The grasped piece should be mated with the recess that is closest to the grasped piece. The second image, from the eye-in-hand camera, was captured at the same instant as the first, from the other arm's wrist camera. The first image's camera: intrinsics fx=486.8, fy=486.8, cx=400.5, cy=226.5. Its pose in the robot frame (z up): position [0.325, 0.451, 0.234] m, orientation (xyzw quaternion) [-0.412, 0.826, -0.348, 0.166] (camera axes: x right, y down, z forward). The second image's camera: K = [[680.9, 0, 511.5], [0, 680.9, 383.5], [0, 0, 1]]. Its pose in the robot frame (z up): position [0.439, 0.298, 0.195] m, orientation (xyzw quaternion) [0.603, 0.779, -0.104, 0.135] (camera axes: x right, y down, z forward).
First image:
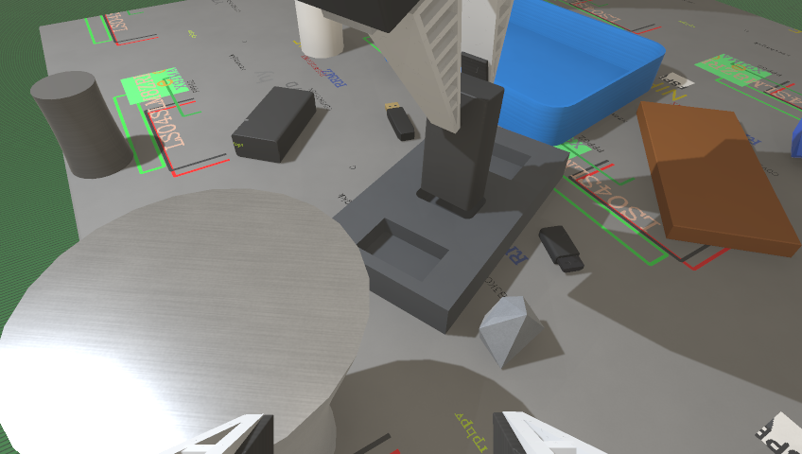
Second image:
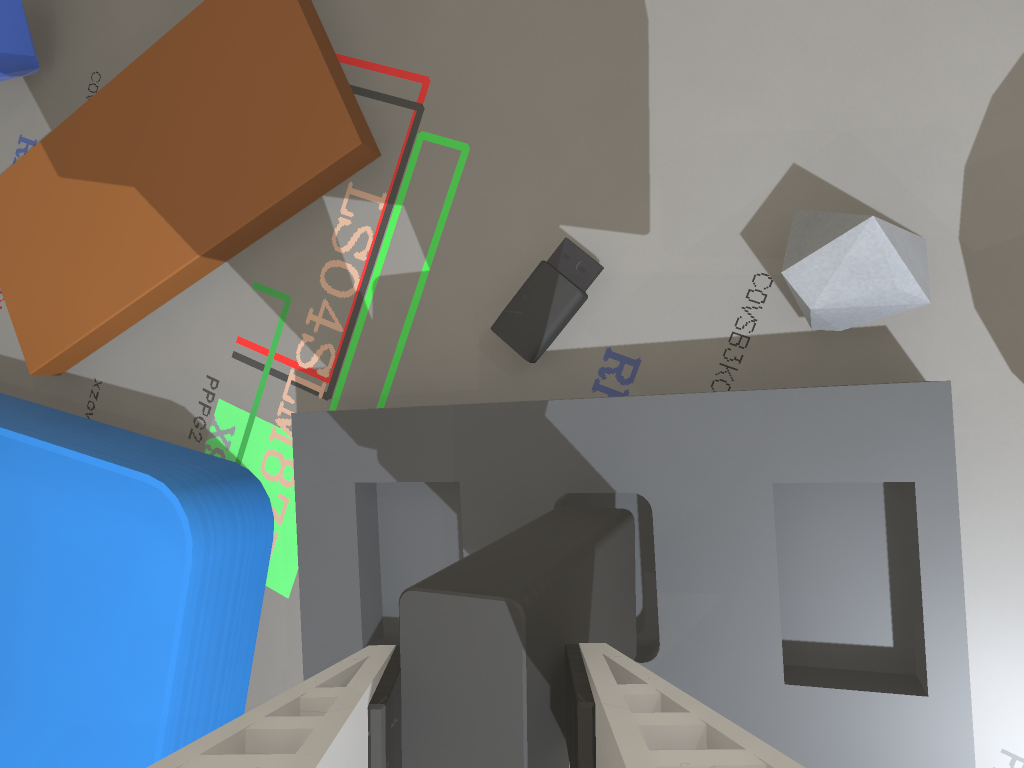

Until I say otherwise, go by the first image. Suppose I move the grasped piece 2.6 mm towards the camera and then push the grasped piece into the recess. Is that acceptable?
No. Tilt the grasped piece's rear end 2° towards the camera, pivoting on its tip. Roll it 2° counterclockwise, as seen from its rear end. Then make that move, and push it straight in.
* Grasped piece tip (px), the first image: [451, 192]
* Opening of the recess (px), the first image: [450, 197]
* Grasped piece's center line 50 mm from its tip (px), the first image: [461, 126]
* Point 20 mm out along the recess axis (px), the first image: [453, 173]
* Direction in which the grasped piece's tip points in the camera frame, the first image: [-0.04, 0.73, 0.68]
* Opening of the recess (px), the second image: [605, 576]
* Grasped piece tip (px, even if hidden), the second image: [594, 581]
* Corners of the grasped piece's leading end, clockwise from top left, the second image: [555, 506], [633, 510], [635, 660], [557, 649]
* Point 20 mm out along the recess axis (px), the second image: [587, 599]
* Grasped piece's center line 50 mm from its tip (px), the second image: [523, 654]
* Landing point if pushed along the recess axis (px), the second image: [596, 579]
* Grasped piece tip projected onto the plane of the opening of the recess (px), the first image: [451, 194]

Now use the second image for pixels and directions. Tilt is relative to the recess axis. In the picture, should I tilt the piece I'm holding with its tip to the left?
Yes

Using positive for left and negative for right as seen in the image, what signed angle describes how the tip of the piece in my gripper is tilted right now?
-2°
